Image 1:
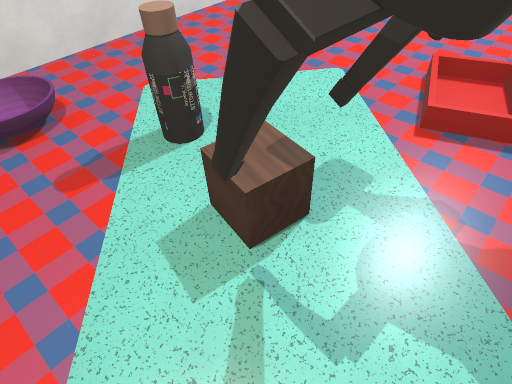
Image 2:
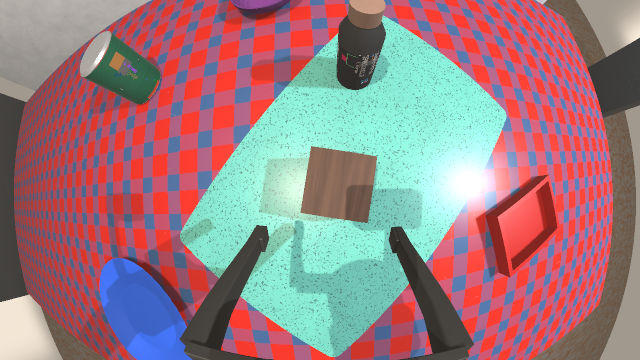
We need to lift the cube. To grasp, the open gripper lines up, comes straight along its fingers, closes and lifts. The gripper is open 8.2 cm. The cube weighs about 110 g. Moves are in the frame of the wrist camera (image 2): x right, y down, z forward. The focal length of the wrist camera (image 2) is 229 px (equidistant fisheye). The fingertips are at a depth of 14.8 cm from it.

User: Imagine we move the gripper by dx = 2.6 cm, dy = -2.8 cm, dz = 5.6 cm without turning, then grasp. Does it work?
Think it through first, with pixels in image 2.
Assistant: Open fingertips: [310, 188] and [399, 188]
Their height above the table: 4.1 cm
Way in: a finger hits the cube at [301, 206].
Answer: No

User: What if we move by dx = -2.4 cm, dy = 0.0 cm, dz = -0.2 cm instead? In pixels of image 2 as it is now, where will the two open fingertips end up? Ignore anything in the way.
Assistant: [234, 231] and [355, 235]

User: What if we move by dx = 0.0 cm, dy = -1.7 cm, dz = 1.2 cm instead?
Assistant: [271, 205] and [385, 206]

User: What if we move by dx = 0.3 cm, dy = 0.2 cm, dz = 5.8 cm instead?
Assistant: [285, 220] and [374, 221]

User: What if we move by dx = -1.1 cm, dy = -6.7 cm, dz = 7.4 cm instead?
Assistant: [273, 148] and [356, 148]
